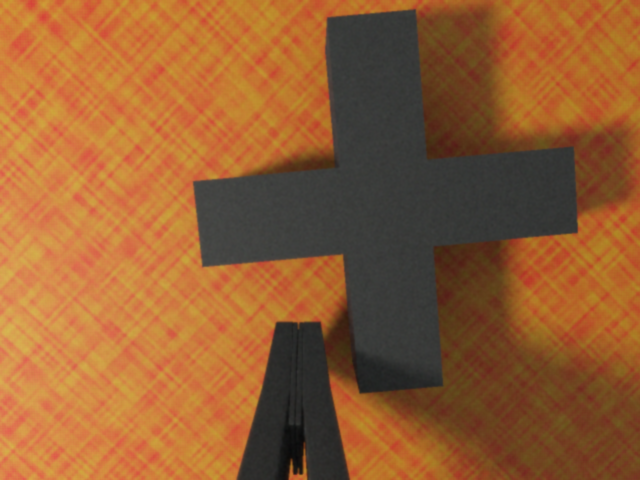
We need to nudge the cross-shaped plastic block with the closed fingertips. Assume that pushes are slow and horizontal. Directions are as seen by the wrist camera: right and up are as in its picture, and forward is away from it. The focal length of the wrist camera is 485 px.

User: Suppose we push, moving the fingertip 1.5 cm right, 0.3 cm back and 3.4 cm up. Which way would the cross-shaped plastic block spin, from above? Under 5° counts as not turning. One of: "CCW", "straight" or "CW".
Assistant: straight

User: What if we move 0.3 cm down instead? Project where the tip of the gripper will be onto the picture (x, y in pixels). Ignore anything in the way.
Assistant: (299, 361)

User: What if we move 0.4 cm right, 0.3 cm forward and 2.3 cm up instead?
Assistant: (315, 264)
